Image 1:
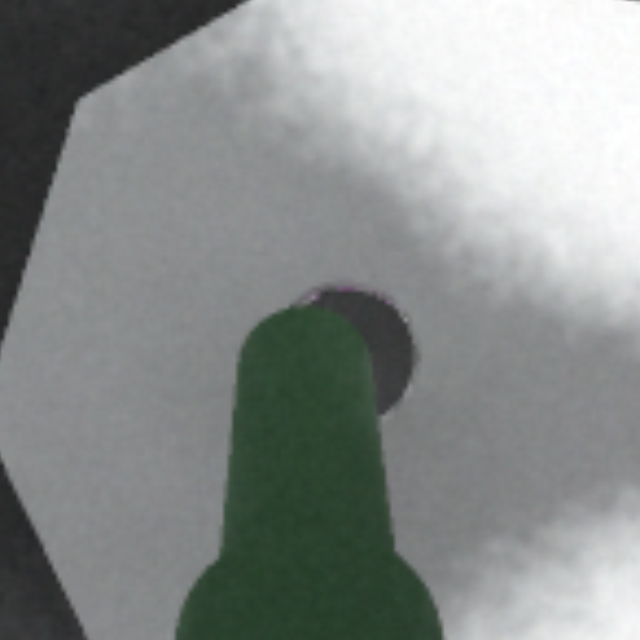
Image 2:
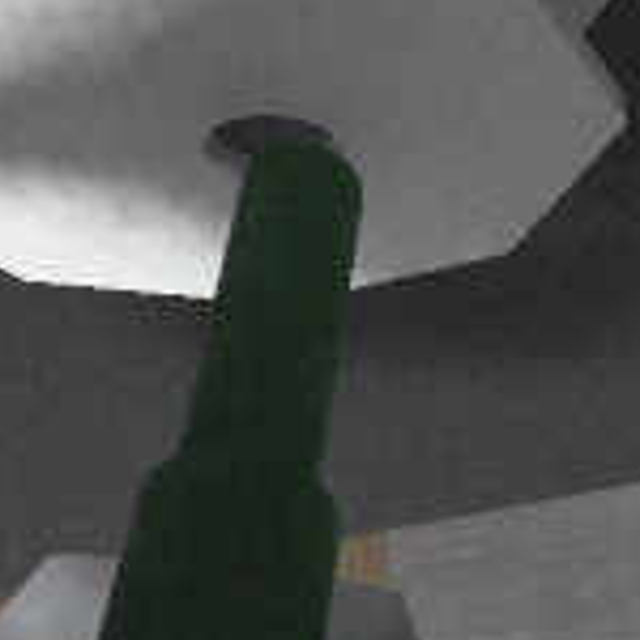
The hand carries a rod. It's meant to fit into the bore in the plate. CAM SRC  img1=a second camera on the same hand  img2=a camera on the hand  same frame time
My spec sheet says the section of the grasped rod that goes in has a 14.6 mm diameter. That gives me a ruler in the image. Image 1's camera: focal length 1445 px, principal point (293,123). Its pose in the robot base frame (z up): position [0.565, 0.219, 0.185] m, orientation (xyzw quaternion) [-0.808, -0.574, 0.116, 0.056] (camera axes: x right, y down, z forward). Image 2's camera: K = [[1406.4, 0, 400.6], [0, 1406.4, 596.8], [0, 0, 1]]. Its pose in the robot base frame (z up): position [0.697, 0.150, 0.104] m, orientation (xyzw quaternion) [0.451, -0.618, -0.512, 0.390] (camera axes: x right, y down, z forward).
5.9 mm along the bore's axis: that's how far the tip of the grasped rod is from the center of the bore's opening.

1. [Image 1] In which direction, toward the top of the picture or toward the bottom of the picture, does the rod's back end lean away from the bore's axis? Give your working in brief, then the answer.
Leading end at (304,367)
50 mm back along its center line: (309,636)
If it were straight, that would be at (227,326)
The difference has a component of 311.2 px toward the bottom of the picture
At about 13.77 px/mm, that's 311.2 / 13.77 = 22.6 mm
Its back end leans asin(22.6 / 50) = 27° that way, so its leading end points toward the top of the picture
=> down

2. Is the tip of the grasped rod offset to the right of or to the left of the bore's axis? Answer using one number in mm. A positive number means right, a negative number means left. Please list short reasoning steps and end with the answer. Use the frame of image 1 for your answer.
Leading end at (304,367), bore at (345,355)
Gap along the axis ≈ 5.9 mm
Pushed straight in, it lands at (310,370)
Its miss has a component of 34.9 px left
Scale that way ≈ 8.83 px/mm
Offset = 34.9 / 8.83 = 4.0 mm
=> -4.0

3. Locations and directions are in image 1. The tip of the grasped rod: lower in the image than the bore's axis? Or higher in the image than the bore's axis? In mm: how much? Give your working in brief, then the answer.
Leading end at (304,367), bore at (345,355)
Gap along the axis ≈ 5.9 mm
Pushed straight in, it lands at (310,370)
Its miss has a component of 14.5 px toward the bottom of the picture
Scale that way ≈ 9.04 px/mm
Offset = 14.5 / 9.04 = 1.6 mm
=> lower, 1.6 mm

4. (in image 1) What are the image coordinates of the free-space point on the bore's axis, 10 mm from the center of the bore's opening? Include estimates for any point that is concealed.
(336,349)

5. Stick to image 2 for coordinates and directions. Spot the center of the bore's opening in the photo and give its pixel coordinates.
(270,151)

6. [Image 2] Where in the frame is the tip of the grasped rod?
(303,190)

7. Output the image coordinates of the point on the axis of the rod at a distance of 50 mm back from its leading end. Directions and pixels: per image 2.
(241,507)

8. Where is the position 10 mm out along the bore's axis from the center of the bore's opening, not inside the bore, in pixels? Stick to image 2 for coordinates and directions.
(271,228)

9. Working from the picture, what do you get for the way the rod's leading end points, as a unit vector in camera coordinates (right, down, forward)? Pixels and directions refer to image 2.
[0.08, -0.80, 0.60]

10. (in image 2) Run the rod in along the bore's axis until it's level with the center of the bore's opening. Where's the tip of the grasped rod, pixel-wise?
(302,144)
